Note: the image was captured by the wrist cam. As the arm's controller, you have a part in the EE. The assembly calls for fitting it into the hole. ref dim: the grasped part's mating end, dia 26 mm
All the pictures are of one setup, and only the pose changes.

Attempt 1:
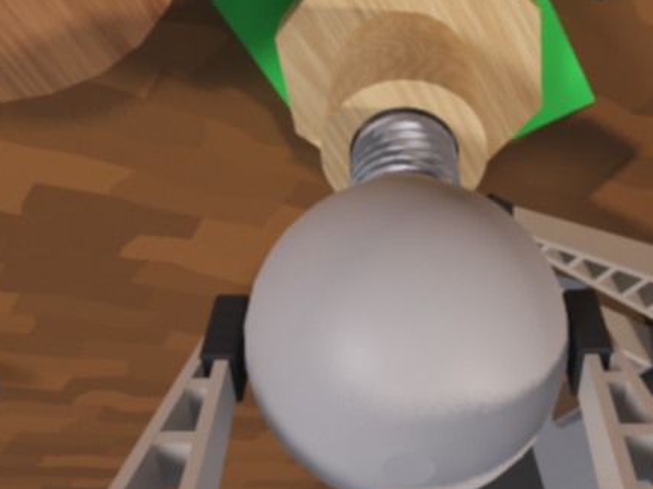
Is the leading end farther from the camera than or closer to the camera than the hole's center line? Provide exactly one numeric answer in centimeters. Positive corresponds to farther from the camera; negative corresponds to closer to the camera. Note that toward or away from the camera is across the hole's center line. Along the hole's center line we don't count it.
0.00
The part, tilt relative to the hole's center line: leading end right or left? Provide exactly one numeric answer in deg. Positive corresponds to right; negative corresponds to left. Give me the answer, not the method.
0
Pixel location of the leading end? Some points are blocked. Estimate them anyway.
x=404, y=158
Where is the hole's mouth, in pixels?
x=404, y=155
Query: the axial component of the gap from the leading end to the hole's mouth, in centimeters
0.12

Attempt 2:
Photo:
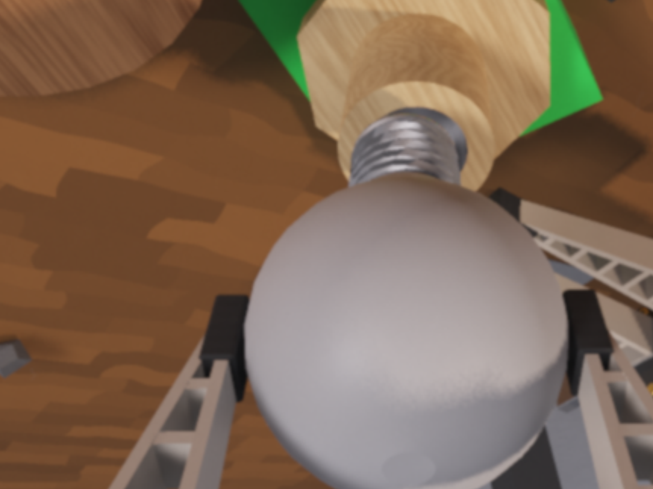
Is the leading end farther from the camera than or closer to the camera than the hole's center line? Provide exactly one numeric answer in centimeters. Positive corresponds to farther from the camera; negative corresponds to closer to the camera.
-0.56
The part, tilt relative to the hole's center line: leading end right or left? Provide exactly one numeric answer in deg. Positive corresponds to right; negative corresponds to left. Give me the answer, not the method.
-2
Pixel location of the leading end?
x=404, y=158
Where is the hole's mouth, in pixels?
x=416, y=151
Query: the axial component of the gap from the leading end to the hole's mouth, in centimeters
1.18

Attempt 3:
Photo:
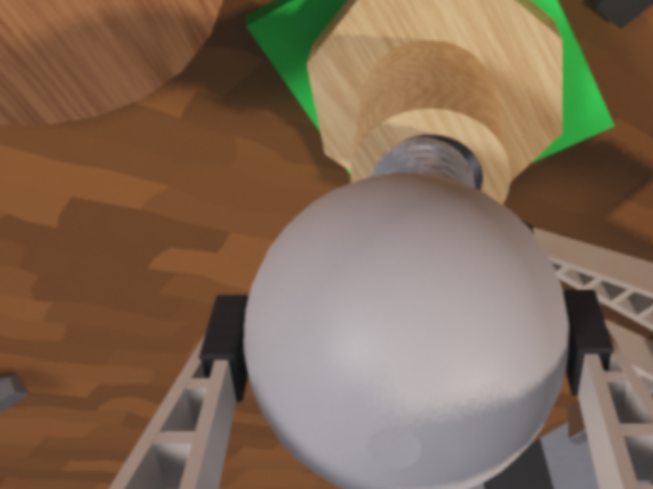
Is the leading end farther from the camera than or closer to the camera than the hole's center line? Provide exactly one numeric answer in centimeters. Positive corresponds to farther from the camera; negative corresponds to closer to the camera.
-0.21
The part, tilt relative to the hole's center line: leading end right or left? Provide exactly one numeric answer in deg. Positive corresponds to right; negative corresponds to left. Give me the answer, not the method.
3
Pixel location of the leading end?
x=422, y=184
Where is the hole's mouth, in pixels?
x=430, y=179
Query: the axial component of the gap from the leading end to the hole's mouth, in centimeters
0.52

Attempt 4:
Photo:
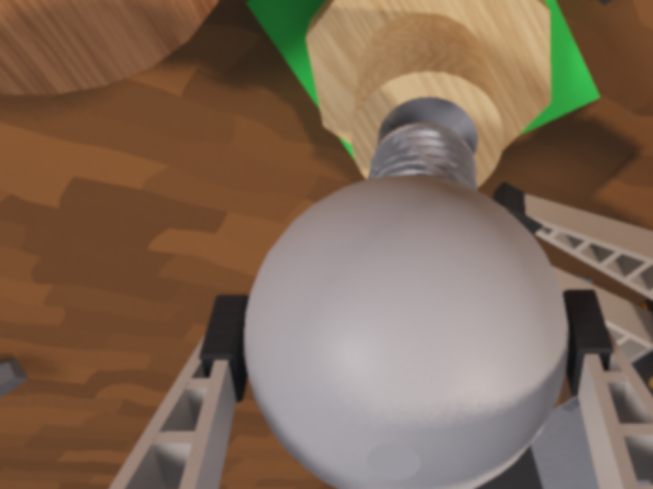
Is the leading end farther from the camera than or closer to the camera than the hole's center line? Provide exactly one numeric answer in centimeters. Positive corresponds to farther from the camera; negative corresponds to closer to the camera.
-0.36
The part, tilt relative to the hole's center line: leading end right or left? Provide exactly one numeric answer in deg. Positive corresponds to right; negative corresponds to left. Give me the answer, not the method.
4
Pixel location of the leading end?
x=424, y=167
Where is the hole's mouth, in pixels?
x=427, y=141
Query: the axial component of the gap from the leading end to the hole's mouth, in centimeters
1.87

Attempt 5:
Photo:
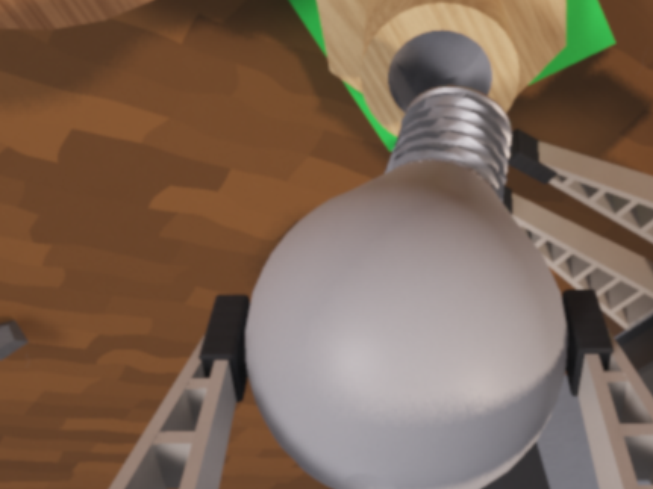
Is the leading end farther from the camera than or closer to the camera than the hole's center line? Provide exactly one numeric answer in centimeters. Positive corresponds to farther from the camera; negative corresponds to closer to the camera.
0.18
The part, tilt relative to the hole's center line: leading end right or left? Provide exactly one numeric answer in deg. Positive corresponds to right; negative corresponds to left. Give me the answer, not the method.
13
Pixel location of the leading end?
x=457, y=128
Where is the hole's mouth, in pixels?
x=440, y=79
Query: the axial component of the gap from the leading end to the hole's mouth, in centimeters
2.23

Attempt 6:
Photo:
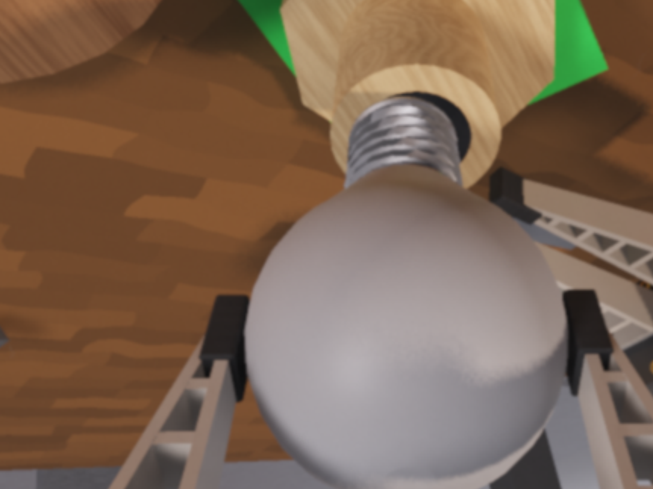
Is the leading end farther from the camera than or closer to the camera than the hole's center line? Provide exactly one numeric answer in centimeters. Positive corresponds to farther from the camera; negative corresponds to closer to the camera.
-0.01
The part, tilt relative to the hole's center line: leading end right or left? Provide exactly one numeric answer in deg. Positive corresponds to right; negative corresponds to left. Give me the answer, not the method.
0
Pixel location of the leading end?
x=402, y=139
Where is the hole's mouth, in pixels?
x=415, y=138
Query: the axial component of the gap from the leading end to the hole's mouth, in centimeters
0.05

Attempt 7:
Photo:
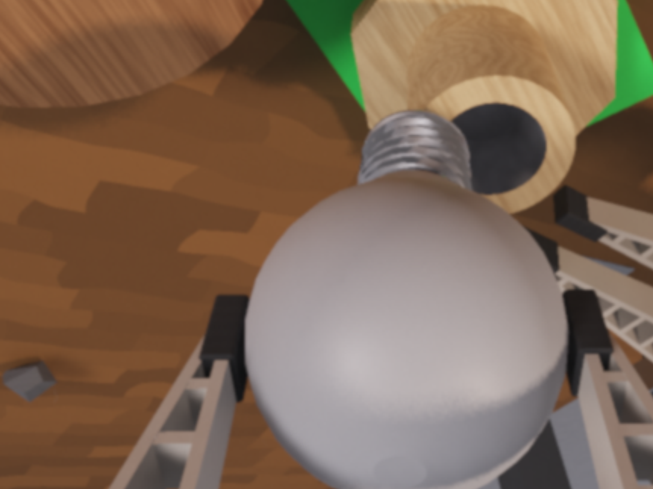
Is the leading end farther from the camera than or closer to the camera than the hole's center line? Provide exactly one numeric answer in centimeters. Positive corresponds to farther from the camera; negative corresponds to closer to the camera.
-0.27
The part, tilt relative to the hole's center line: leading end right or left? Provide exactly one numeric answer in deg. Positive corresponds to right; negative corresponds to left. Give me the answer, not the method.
3
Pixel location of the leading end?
x=415, y=153
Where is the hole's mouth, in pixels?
x=491, y=150
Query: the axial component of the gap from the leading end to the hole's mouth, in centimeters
0.19

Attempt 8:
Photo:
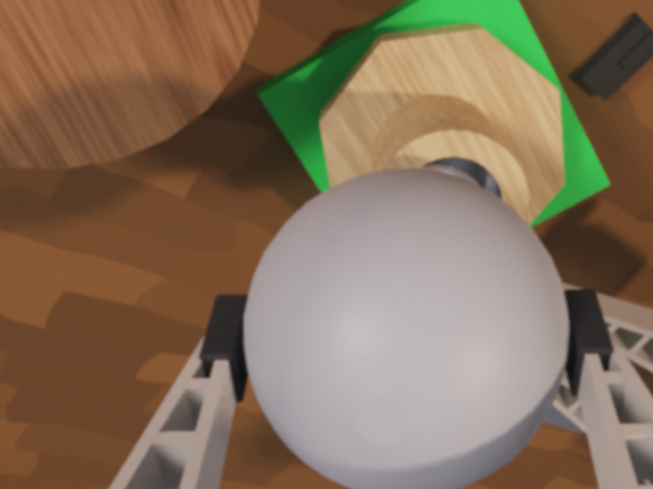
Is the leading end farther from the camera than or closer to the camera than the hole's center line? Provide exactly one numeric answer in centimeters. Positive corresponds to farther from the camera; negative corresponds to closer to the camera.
-0.19
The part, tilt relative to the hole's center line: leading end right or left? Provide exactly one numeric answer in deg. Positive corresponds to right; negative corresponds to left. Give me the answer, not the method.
10
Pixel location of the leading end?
x=438, y=212
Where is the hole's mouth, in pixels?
x=451, y=206
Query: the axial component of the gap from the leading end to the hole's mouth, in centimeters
0.66
